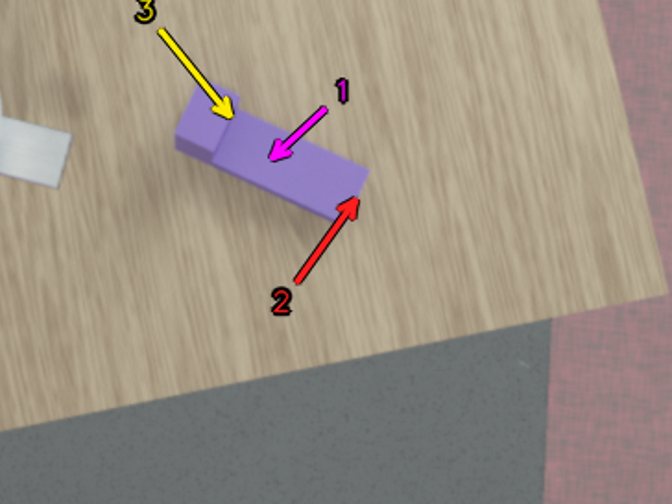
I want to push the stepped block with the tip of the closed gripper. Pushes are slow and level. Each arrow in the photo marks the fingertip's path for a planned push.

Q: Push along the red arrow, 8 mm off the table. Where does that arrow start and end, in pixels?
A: From (297, 281) to (354, 201)

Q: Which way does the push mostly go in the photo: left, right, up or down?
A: up

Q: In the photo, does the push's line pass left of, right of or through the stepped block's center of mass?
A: Right of it

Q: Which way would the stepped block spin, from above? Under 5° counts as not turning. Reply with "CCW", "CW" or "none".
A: CCW
